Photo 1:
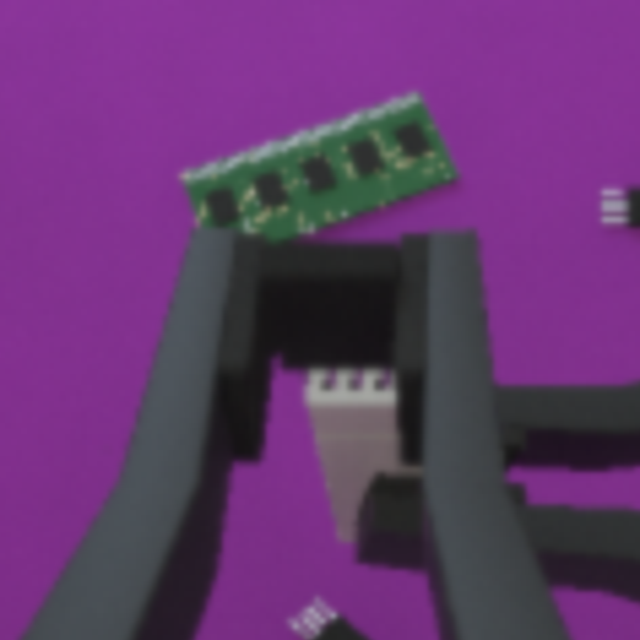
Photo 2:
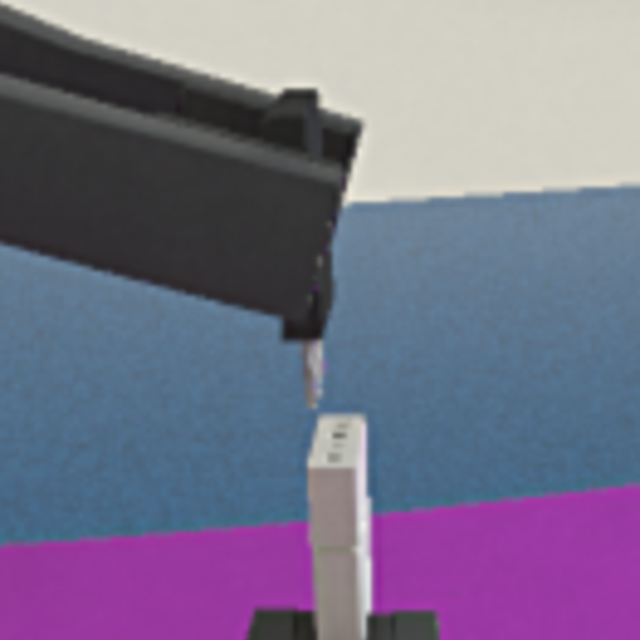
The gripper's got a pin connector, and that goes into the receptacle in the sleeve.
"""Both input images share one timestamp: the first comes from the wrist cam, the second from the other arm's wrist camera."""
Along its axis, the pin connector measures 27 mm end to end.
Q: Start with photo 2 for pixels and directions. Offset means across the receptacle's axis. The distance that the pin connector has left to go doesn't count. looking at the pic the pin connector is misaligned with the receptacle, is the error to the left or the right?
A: to the left
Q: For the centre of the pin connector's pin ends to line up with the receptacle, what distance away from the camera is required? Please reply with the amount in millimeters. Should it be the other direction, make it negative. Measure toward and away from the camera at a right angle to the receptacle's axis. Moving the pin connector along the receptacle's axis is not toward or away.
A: -1.8
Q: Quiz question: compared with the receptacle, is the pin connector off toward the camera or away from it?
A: Away from it
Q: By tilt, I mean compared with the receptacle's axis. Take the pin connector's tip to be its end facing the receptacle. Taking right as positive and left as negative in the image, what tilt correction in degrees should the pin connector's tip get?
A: -3°
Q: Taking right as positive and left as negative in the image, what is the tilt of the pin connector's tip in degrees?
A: 3°
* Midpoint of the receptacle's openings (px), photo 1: (367, 384)
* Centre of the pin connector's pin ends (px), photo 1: (347, 383)
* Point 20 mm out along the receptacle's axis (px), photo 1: (352, 288)
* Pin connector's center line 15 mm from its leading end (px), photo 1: (337, 318)
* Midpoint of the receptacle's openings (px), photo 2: (337, 440)
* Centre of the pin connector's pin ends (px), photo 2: (316, 390)
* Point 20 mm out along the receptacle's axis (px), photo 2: (329, 226)
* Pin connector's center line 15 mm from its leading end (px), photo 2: (301, 231)
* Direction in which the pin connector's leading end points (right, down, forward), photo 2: [0.05, 0.97, 0.25]
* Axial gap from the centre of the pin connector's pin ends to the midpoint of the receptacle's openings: 4.2 mm
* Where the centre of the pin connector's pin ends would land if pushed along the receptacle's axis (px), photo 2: (318, 433)
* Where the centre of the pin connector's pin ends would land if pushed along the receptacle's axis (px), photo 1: (350, 401)
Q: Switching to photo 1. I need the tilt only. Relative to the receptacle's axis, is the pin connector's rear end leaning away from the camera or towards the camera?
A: Towards
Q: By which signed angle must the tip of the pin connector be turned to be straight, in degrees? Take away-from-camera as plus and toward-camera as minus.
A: -3°
